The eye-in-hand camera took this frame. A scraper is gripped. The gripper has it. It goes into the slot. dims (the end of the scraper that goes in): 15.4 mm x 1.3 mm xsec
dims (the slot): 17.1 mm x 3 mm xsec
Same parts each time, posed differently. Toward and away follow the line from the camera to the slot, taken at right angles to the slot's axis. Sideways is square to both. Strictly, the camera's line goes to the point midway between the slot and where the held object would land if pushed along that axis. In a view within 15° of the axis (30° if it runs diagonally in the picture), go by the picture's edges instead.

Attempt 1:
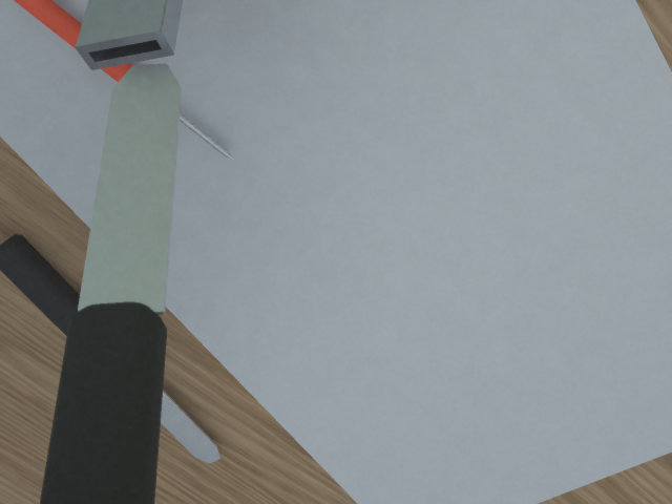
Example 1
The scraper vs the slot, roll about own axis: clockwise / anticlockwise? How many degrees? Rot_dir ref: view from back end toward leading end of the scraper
Clockwise, 12°
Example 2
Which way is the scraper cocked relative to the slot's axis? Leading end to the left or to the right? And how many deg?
Left, 3°
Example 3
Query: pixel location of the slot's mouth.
(125, 51)
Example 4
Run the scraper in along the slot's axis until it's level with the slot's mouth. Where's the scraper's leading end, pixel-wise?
(151, 56)
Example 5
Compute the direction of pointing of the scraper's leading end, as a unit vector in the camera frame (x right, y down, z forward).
[-0.08, -0.85, 0.52]
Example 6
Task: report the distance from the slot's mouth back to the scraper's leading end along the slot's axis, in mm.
3.0 mm

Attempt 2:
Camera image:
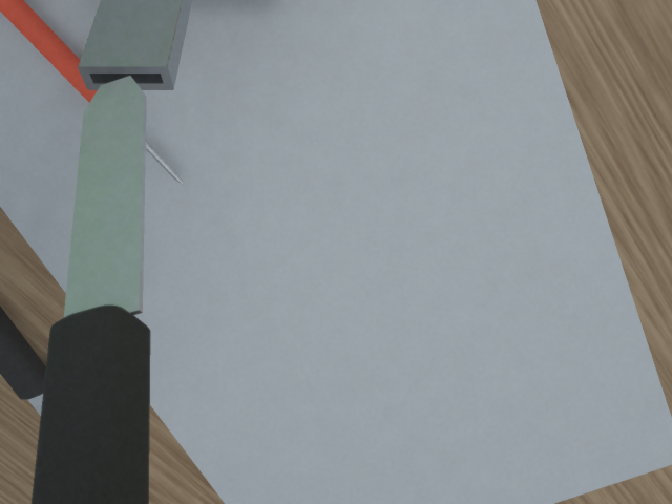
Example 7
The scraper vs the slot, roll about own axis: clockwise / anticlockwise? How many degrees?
Anticlockwise, 15°
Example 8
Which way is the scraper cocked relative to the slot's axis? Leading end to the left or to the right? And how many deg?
Left, 8°
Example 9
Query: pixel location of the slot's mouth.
(126, 78)
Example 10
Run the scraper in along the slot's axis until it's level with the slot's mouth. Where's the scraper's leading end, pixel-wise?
(118, 73)
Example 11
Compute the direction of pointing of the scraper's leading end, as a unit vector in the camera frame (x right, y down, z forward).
[-0.15, -0.82, 0.55]
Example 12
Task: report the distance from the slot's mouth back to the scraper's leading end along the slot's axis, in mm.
2.7 mm

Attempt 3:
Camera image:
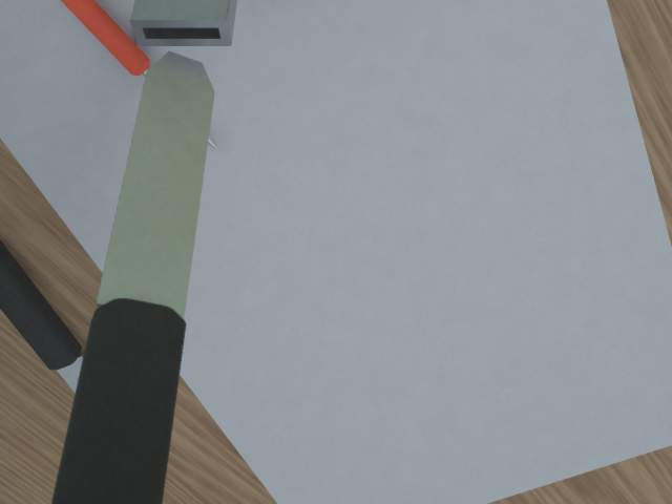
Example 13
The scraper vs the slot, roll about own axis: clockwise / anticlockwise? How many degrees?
Clockwise, 27°
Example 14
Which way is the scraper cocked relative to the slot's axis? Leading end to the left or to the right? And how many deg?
0°
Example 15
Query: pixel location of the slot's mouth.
(181, 33)
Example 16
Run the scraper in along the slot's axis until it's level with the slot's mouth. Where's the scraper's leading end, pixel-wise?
(186, 52)
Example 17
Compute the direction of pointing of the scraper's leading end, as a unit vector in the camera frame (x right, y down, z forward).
[0.00, -0.86, 0.51]
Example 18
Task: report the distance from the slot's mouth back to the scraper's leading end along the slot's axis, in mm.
1.7 mm

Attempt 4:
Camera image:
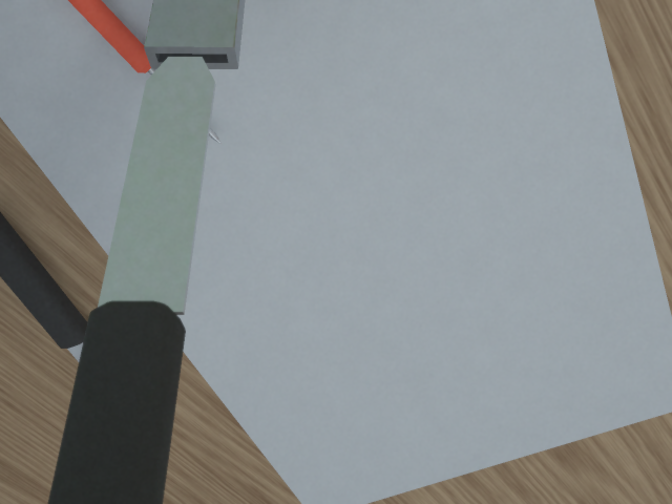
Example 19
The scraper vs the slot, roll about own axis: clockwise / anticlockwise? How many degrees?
Anticlockwise, 1°
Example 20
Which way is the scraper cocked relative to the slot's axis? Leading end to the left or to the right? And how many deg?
Right, 1°
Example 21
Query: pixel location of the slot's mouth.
(192, 58)
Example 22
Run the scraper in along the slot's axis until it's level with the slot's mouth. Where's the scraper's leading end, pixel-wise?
(187, 42)
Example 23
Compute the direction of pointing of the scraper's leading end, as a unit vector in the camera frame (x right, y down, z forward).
[0.00, -0.86, 0.51]
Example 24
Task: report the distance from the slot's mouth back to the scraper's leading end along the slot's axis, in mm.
4.7 mm

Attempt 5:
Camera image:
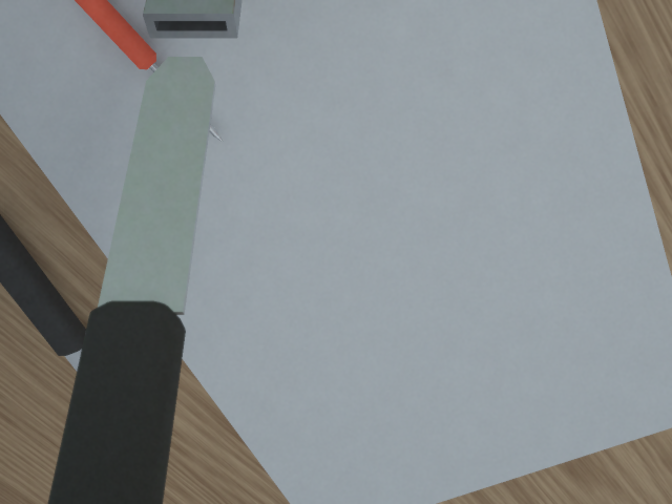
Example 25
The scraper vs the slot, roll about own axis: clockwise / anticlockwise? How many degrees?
0°
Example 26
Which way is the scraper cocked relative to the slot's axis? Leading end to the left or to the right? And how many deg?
0°
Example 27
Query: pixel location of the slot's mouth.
(191, 26)
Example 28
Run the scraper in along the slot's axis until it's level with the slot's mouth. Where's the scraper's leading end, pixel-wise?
(191, 26)
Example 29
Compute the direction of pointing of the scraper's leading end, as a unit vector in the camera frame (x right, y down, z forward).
[0.00, -0.86, 0.51]
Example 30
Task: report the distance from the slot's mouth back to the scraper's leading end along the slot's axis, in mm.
10.7 mm

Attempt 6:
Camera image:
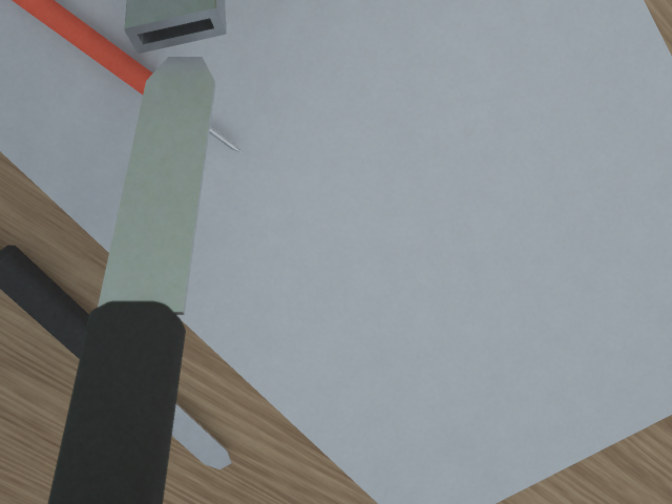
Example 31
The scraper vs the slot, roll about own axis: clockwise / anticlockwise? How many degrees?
Clockwise, 9°
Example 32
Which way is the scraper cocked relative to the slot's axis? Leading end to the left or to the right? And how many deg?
Right, 7°
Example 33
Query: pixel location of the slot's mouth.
(176, 31)
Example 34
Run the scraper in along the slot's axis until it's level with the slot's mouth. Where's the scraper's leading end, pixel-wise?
(185, 49)
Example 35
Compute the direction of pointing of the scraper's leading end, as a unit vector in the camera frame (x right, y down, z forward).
[0.00, -0.86, 0.51]
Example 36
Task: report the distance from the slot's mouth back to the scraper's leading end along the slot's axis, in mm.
2.9 mm

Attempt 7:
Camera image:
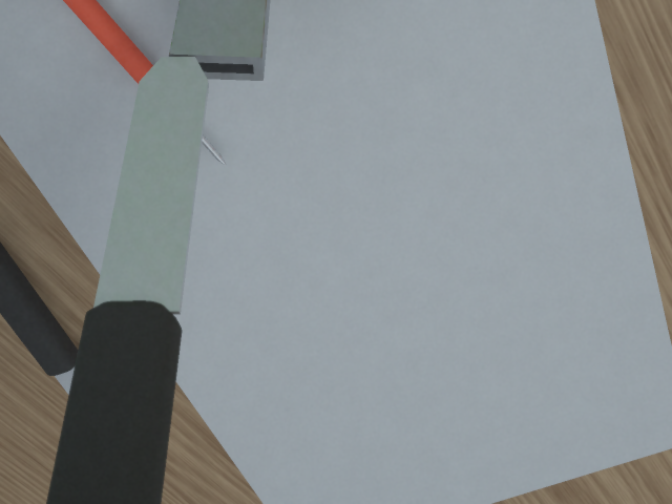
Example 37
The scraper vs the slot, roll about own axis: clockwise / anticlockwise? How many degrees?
Anticlockwise, 3°
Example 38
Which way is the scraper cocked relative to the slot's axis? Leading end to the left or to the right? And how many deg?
Left, 1°
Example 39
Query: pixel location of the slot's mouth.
(217, 67)
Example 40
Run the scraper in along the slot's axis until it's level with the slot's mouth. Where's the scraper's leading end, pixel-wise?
(178, 56)
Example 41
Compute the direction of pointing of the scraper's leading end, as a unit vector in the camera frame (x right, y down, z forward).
[-0.01, -0.86, 0.51]
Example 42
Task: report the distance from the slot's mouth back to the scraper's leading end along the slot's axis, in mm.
0.4 mm

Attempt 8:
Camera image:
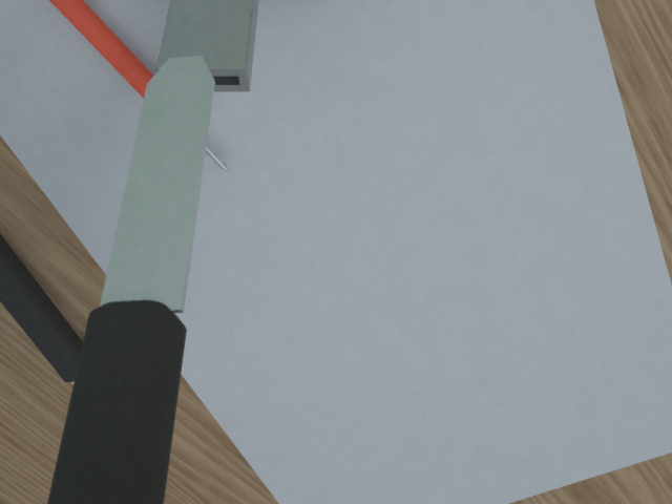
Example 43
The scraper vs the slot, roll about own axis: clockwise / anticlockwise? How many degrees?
Anticlockwise, 7°
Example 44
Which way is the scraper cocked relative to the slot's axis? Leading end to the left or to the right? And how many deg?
0°
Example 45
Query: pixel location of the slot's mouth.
(203, 80)
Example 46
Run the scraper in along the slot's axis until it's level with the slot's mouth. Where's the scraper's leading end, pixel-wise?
(185, 57)
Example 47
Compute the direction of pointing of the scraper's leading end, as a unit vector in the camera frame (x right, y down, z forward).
[0.00, -0.86, 0.51]
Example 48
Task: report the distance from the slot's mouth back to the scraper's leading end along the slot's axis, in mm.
0.1 mm
